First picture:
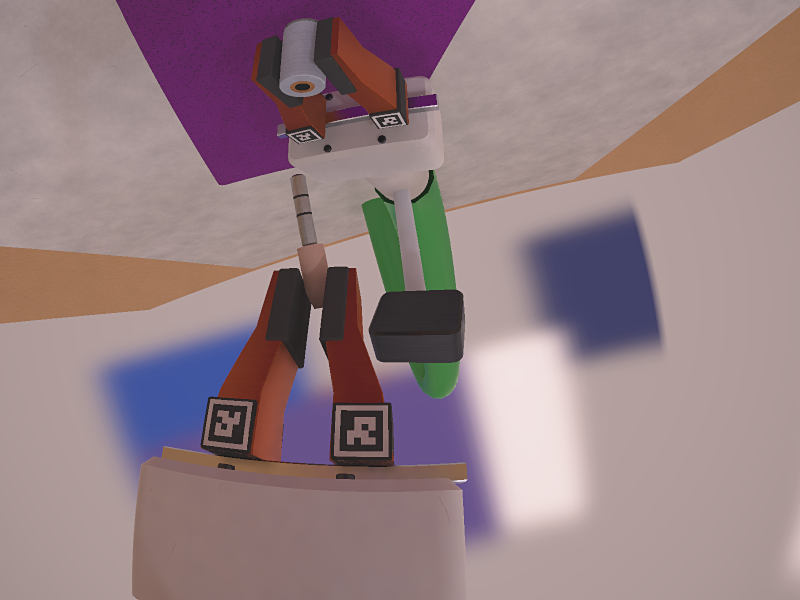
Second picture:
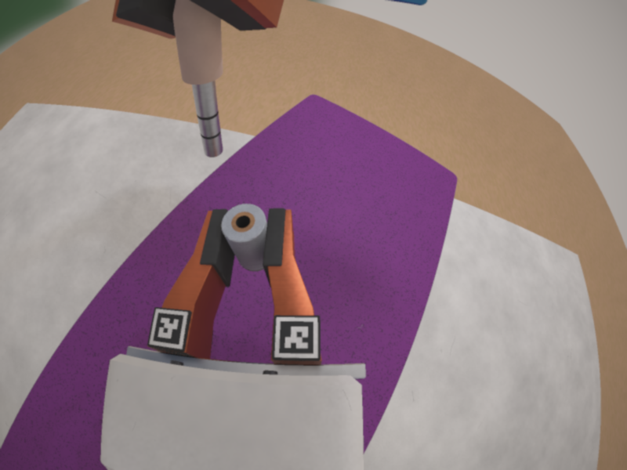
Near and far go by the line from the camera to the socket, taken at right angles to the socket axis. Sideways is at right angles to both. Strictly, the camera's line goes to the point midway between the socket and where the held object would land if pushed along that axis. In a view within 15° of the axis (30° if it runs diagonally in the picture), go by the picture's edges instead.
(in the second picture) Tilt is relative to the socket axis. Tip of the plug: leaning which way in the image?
Left
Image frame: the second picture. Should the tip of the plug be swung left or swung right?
It should be swung right.
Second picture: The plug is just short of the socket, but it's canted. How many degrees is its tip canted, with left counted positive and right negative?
+7°
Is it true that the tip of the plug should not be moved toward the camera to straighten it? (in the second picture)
No
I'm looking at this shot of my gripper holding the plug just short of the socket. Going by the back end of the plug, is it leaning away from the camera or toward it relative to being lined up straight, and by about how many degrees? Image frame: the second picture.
Toward the camera, 6°
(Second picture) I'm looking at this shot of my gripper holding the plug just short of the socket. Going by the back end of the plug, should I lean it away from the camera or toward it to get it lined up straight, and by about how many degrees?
Away from the camera, 6°
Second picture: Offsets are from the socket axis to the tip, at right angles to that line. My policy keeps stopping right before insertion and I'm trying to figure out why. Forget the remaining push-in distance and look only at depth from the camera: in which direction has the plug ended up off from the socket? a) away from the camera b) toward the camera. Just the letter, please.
a
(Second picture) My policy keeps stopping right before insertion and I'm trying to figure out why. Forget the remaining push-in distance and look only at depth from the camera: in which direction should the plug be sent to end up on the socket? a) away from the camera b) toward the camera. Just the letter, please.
b
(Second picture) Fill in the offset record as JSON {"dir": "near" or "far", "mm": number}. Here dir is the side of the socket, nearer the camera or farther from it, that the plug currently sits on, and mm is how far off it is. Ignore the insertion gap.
{"dir": "far", "mm": 1}
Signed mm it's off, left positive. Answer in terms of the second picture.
1 mm
